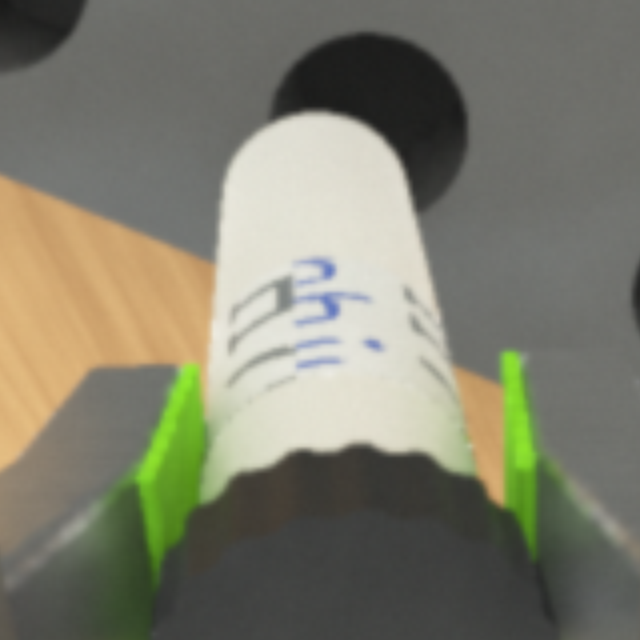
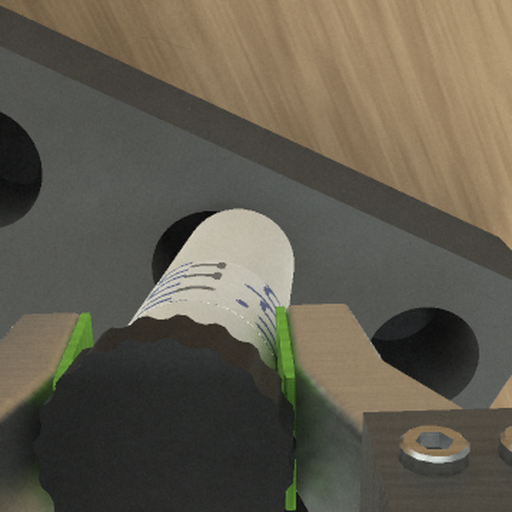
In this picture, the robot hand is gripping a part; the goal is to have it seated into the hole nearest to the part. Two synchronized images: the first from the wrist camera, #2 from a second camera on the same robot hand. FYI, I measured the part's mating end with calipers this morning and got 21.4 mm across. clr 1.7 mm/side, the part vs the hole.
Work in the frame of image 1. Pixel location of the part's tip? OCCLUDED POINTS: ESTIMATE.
(315, 198)
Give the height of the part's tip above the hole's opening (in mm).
11.8 mm
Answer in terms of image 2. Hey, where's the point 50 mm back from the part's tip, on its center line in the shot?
(207, 345)
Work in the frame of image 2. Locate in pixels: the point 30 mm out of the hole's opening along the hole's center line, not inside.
(207, 324)
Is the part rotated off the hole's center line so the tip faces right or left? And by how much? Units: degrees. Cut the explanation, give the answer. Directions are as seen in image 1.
left, 6 degrees
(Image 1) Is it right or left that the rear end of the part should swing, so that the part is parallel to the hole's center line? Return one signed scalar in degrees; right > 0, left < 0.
-6
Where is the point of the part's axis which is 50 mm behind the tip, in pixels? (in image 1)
(332, 405)
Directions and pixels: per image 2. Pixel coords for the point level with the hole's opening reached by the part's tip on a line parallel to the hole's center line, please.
(238, 244)
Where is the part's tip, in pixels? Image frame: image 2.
(239, 262)
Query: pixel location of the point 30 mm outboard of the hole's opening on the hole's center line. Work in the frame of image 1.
(356, 195)
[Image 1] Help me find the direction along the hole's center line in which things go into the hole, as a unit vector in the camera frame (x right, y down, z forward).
[0.02, -0.43, 0.90]
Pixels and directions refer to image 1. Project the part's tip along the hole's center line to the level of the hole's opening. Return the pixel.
(322, 173)
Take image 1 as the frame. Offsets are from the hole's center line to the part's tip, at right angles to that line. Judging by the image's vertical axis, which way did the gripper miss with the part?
Down
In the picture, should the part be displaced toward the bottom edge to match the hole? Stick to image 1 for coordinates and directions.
No
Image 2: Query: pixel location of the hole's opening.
(210, 268)
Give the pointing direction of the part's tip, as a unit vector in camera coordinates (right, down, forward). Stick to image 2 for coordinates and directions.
[0.12, -0.34, 0.93]
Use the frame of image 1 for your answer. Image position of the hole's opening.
(368, 131)
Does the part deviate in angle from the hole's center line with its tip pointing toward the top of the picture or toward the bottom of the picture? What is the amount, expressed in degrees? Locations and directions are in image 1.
up, 5 degrees
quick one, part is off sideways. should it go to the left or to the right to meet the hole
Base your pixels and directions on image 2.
to the left
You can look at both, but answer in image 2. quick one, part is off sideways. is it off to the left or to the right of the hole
to the right
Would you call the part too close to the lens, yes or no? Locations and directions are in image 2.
Yes
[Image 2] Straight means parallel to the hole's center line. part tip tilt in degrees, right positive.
6
